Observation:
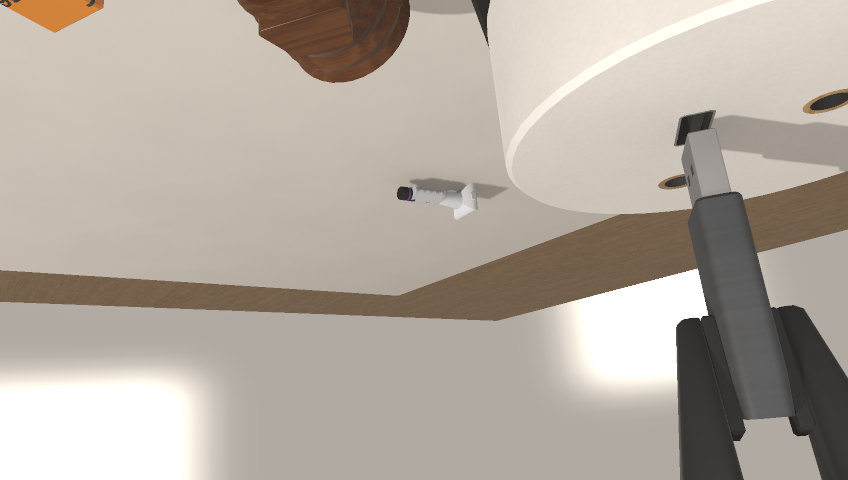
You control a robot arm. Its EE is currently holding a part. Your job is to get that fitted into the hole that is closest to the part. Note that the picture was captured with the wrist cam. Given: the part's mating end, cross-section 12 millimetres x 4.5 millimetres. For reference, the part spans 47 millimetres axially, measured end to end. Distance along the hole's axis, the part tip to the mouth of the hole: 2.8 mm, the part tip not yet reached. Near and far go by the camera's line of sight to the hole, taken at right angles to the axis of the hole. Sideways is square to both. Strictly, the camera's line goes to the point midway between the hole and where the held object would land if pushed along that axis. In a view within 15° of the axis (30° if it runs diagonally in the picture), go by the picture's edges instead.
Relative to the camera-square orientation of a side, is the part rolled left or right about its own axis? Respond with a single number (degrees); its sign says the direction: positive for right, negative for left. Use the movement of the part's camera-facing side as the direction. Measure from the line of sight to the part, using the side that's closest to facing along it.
11
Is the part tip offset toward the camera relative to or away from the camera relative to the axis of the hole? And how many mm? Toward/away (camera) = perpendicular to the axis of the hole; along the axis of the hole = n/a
0 mm
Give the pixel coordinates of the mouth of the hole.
[693, 129]
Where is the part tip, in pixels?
[697, 143]
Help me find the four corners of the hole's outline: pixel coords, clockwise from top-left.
[681, 117], [713, 110], [704, 140], [675, 145]
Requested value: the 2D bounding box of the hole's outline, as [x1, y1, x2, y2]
[675, 110, 713, 145]
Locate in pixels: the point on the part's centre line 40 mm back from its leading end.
[752, 373]
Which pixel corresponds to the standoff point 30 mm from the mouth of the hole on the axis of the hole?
[733, 293]
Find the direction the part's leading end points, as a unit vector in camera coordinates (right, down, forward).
[-0.09, -0.95, 0.29]
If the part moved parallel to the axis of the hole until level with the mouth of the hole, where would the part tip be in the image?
[693, 129]
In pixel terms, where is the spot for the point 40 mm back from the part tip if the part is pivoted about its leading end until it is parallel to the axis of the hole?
[752, 373]
